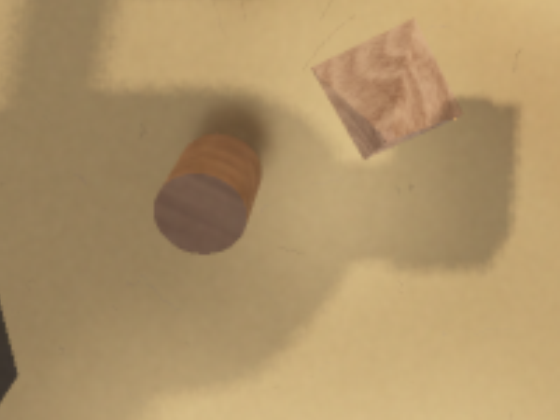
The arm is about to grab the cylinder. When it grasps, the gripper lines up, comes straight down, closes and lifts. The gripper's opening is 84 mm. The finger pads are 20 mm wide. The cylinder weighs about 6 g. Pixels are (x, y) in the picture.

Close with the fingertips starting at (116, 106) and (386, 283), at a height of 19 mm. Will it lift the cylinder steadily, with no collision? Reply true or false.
true
